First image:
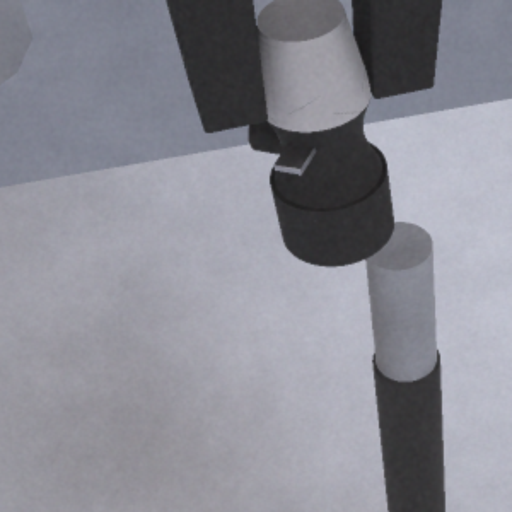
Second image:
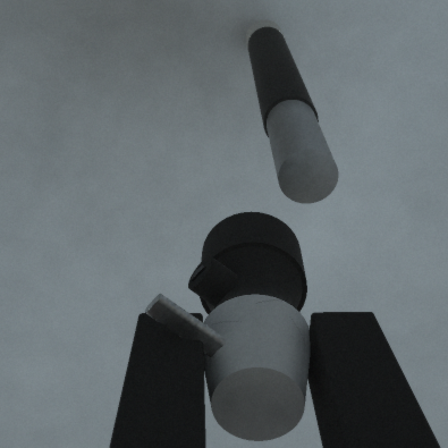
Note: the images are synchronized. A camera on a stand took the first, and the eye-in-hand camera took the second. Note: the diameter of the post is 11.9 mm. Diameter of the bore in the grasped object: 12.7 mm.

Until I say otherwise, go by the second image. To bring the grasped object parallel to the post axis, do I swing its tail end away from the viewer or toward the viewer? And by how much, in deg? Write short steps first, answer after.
If it were straight, the grasped object would be seen about 33° from end-on
It's seen about 30° from end-on
Its tail end leans 33 - 30 = 3° toward the viewer, so its leading end points away from the viewer
=> away, 3 deg

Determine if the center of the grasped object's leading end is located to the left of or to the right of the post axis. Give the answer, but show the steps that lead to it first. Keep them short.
Leading end at (251, 255), post at (308, 176)
Gap along the axis ≈ 15.3 mm
Pushed straight on, it lands at (247, 214)
Its miss has a component of 67.3 px to the left
Scale that way ≈ 5.05 px/mm
Offset = 67.3 / 5.05 = 13.3 mm
=> left

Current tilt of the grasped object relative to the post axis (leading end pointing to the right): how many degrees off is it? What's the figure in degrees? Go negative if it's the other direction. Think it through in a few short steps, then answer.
Leading end at (251, 255)
30 mm back along its center line: (256, 366)
If it were straight, that would be at (263, 374)
The difference has a component of 5.1 px to the left
At about 7.31 px/mm, that's 5.1 / 7.31 = 0.7 mm
Its tail end leans asin(0.7 / 30) = 1° that way, so its leading end points to the right
=> 1

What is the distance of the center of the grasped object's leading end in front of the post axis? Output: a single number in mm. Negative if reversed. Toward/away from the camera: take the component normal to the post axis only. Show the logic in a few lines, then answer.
The second image: leading end at (251, 255), post at (308, 176)
The first image: leading end at (338, 228), post at (398, 245)
Let g be the gap along the axis, d the offset away from the second image's camera, and s the offset to the right in the second image
s ≈ -13.3 mm
In the second image it looks 10.5 mm out along the axis: 0.45 g + 0.89 d + 0.1 s = 10.5
In the first image it looks 3.2 mm out along the axis: 0.72 g - 0.62 d + 0.32 s = 3.2
Solving: g = 15.2 mm, d = 5.6 mm
=> -5.6
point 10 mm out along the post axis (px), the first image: (395, 201)
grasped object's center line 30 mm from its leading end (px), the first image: (309, 63)
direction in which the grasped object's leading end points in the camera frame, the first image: [0.09, 0.63, 0.77]
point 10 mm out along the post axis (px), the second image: (315, 200)
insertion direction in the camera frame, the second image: [0.01, -0.41, 0.91]
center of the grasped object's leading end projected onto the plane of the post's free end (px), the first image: (346, 296)
